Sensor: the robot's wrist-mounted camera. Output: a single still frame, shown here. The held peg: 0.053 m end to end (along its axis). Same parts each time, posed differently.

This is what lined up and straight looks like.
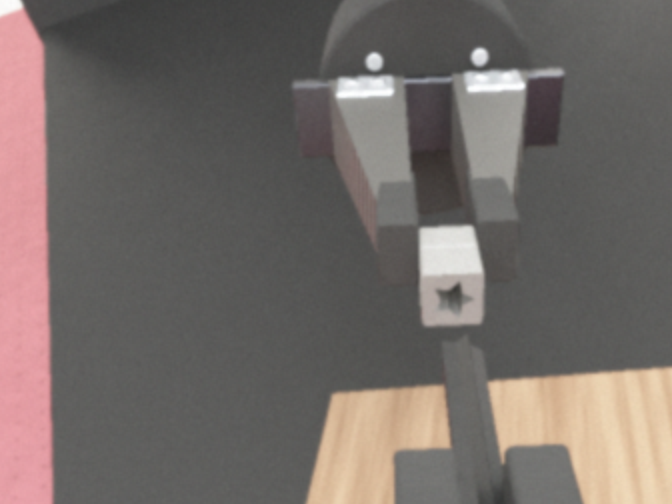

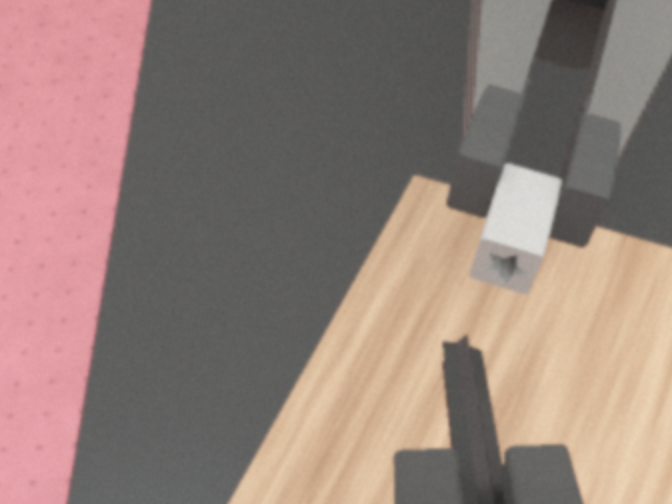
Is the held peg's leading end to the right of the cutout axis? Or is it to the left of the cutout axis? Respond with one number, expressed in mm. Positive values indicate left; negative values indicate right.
3.9
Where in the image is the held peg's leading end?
(459, 351)
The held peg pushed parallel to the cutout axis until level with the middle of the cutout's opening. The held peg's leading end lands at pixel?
(483, 273)

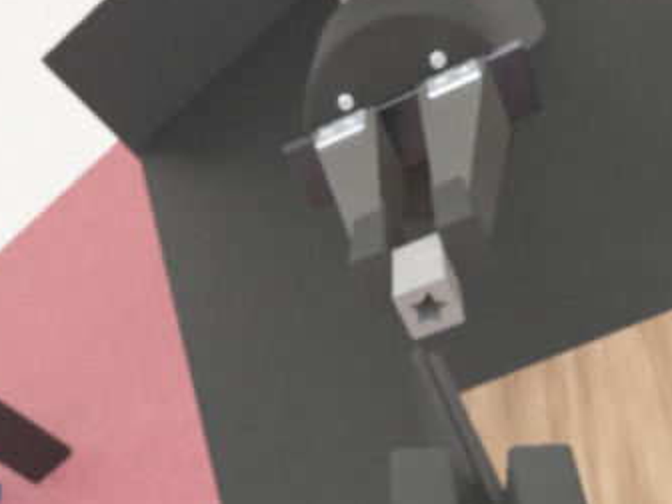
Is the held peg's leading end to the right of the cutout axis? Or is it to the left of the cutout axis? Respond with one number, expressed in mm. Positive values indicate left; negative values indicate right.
3.1
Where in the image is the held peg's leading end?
(419, 363)
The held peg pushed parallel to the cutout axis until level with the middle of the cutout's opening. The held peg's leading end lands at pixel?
(414, 289)

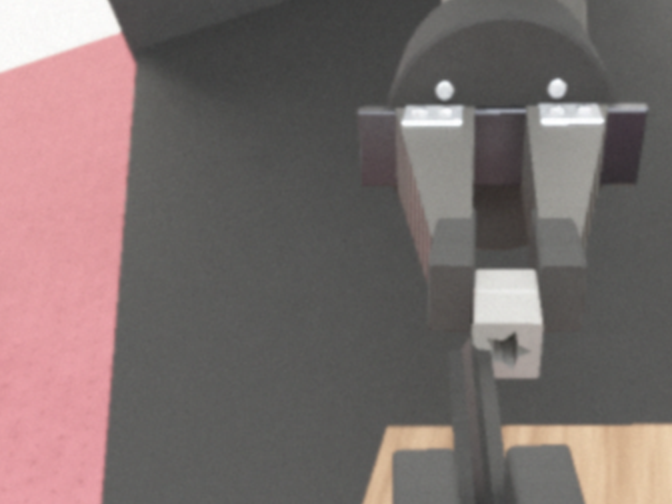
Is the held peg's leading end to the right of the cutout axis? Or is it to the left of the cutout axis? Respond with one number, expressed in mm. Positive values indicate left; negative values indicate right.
7.4
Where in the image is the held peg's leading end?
(469, 357)
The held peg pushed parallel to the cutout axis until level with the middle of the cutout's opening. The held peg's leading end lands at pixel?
(469, 355)

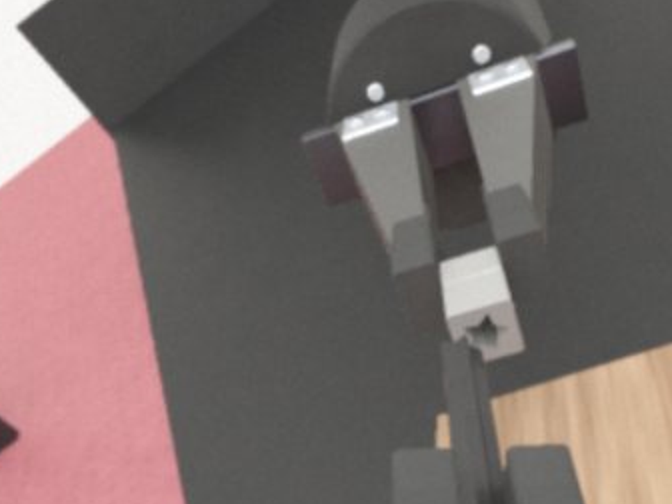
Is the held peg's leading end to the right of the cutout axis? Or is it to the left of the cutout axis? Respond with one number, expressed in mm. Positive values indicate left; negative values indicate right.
5.8
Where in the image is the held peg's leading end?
(459, 351)
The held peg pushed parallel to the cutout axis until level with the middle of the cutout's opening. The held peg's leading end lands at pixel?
(457, 339)

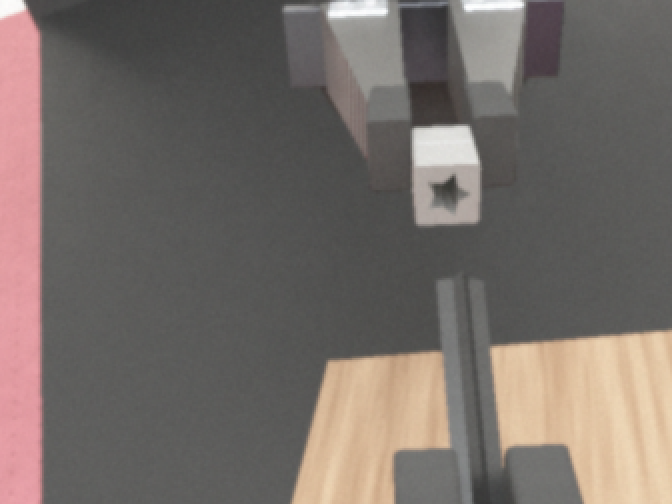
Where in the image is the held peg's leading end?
(458, 284)
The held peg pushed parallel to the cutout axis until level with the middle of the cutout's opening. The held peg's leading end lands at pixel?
(448, 218)

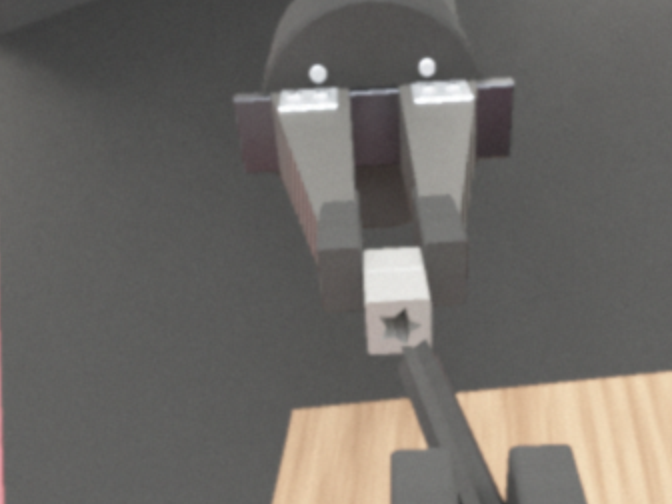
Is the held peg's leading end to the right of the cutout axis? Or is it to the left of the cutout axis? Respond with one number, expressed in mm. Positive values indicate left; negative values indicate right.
-2.8
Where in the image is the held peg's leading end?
(416, 356)
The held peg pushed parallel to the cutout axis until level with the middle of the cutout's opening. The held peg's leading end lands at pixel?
(413, 330)
